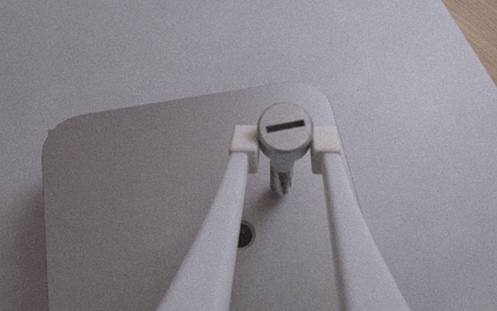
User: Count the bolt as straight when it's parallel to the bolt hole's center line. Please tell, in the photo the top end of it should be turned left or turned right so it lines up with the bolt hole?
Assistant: right

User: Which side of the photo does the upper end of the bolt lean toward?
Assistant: The left.

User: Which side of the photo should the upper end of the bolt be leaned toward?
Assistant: The right.

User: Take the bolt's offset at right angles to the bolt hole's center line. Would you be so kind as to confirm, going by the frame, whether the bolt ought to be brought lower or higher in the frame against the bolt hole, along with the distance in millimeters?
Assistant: Lower, 17.9 mm

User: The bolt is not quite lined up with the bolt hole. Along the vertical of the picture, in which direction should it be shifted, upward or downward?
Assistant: Downward

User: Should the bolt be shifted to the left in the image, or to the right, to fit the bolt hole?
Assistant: It should be shifted to the left.
